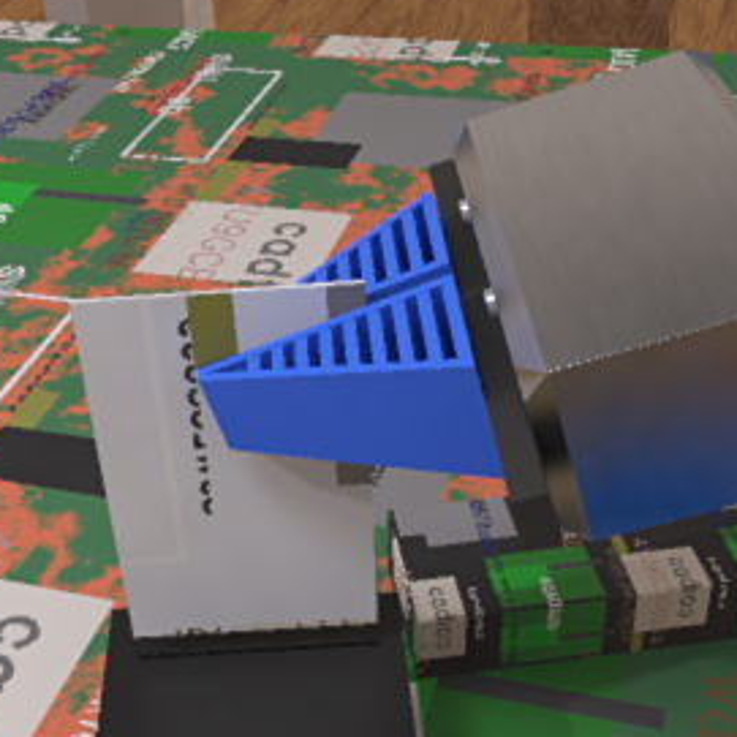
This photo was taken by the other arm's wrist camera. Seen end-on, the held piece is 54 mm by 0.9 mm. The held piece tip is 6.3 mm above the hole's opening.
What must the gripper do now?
It's lined up and straight, so slide it straight in.
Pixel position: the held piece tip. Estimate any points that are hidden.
(255, 629)
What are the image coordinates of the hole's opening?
(258, 649)
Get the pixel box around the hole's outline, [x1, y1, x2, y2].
[141, 639, 376, 658]
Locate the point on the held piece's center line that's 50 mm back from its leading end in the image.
(234, 449)
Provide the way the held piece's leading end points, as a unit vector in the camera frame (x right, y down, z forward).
[0.07, 0.79, 0.60]
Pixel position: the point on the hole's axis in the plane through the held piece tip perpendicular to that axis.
(256, 629)
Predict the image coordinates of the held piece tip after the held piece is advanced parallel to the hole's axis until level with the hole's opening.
(257, 649)
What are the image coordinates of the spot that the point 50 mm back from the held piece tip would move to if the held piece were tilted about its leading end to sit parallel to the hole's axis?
(234, 448)
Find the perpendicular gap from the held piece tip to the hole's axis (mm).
0.2 mm
